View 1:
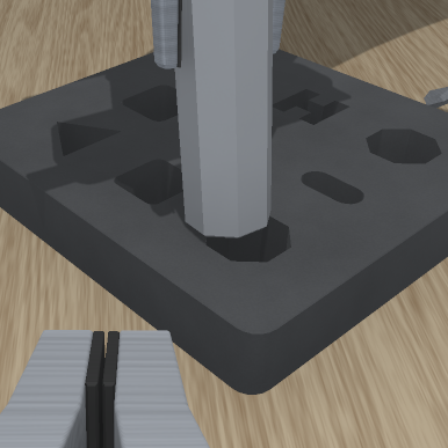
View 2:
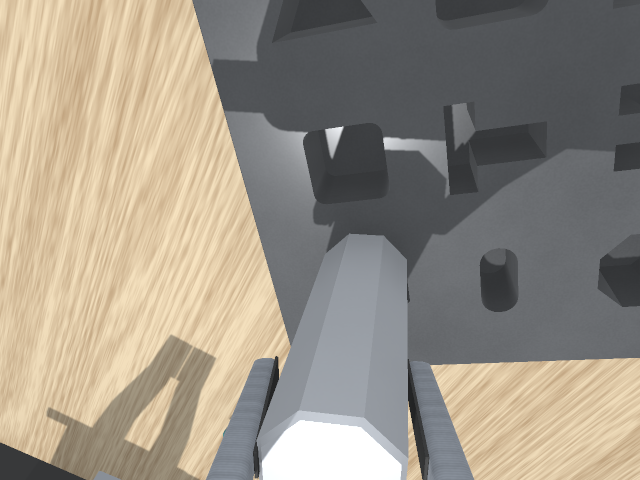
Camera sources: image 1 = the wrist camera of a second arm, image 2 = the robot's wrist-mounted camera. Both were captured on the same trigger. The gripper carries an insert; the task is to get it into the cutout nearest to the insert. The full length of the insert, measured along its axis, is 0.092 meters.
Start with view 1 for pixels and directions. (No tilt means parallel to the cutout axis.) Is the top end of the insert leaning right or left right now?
Left
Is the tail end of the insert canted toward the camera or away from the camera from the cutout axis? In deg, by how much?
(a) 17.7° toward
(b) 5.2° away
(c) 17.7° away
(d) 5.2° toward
b
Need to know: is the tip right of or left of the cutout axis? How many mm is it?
Left, 7 mm
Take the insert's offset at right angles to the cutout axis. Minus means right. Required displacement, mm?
-7 mm
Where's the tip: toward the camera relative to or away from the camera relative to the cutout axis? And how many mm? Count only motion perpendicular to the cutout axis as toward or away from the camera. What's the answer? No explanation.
Away, 7 mm
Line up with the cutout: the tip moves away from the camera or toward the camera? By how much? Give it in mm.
Toward, 7 mm
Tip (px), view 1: (228, 218)
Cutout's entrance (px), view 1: (248, 235)
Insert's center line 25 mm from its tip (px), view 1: (226, 155)
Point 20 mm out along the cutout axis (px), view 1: (251, 188)
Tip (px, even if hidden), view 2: (365, 270)
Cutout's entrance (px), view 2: (368, 290)
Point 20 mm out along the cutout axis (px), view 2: (364, 323)
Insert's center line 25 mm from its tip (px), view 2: (359, 304)
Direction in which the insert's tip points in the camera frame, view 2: [0.15, -0.38, 0.91]
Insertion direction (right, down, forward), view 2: [0.15, -0.49, 0.86]
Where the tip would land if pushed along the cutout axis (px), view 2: (365, 267)
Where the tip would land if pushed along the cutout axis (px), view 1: (228, 223)
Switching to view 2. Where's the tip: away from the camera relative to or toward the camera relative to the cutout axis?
Toward
